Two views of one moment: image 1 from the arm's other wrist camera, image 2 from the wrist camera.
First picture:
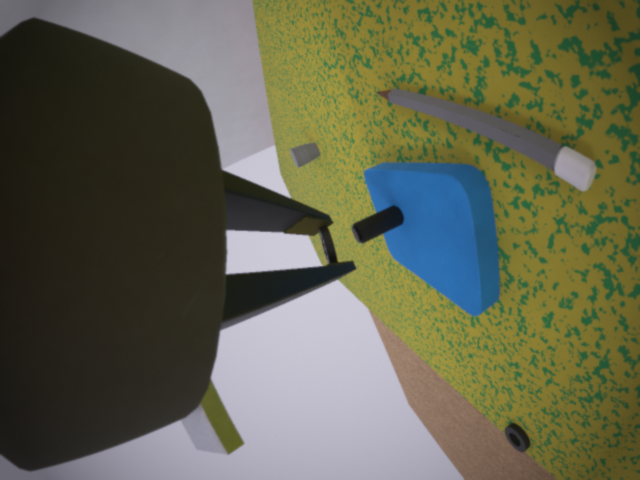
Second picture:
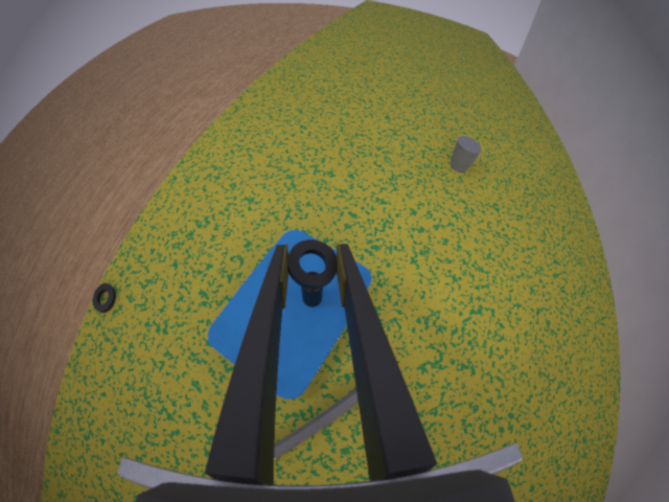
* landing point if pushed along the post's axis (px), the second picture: (311, 277)
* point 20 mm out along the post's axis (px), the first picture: (323, 249)
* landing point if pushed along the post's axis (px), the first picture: (355, 235)
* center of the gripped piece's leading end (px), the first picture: (332, 246)
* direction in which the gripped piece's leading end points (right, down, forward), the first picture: [0.96, -0.26, 0.05]

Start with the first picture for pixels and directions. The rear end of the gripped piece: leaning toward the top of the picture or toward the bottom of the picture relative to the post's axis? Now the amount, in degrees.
up, 10°

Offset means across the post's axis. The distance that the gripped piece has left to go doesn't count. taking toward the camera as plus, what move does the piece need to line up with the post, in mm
+2 mm
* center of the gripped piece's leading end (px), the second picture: (311, 265)
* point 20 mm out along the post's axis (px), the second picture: (311, 264)

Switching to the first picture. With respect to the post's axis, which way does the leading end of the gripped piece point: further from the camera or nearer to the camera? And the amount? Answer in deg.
nearer, 2°
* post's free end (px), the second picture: (311, 280)
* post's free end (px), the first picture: (355, 234)

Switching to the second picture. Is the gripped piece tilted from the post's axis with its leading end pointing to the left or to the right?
left
